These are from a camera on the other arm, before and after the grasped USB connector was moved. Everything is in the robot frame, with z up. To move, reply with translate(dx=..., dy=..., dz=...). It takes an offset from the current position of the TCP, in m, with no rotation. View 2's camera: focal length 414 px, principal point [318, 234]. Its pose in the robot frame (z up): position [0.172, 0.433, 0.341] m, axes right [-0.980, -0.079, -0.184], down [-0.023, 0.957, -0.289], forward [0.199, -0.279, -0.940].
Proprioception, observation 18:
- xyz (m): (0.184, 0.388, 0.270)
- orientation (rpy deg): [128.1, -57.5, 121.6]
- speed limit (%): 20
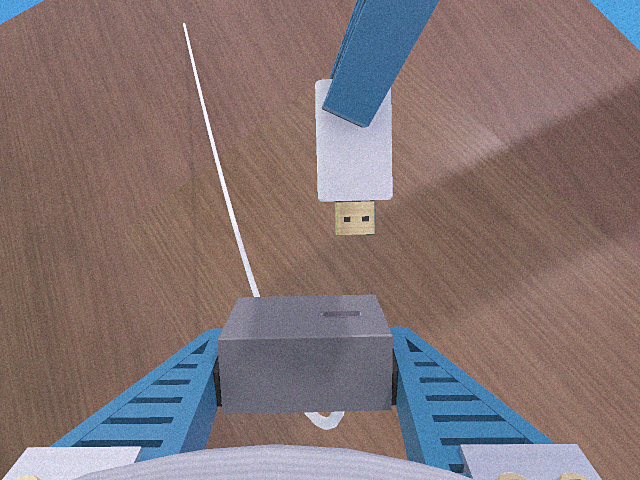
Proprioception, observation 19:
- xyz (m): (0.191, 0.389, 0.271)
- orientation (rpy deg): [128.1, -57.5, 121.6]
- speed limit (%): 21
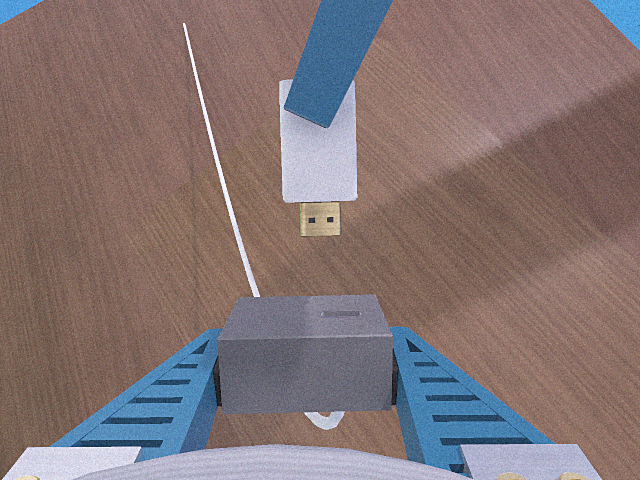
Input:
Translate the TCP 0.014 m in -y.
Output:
translate(dx=0.000, dy=-0.014, dz=0.000)
